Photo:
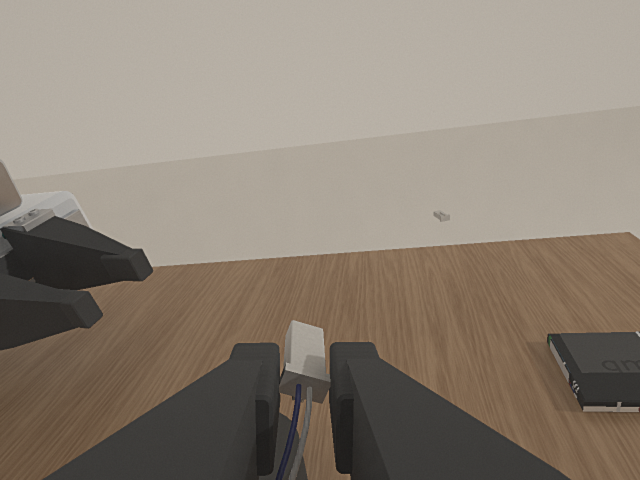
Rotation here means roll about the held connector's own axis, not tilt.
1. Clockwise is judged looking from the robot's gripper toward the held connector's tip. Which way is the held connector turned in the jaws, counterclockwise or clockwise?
Clockwise
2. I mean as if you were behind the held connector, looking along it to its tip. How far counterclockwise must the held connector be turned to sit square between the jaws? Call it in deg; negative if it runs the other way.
+19
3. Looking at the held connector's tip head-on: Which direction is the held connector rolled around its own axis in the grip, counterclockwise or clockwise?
Counterclockwise
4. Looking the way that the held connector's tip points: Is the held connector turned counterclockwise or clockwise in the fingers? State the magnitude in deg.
19° clockwise
